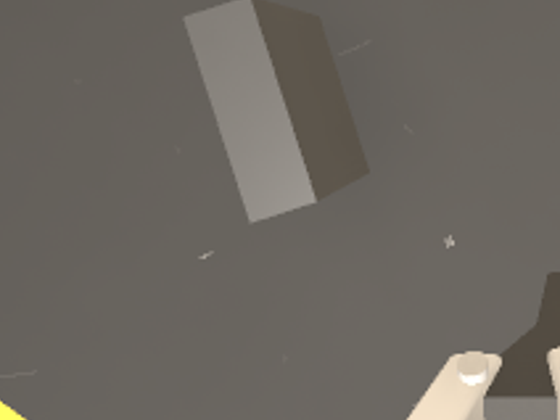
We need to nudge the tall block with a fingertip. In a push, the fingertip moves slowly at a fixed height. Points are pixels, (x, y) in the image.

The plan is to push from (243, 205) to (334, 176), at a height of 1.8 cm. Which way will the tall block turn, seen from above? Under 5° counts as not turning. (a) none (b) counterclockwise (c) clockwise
b

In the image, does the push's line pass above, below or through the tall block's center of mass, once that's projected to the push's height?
Below it

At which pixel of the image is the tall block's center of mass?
(289, 105)

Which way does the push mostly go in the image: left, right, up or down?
right
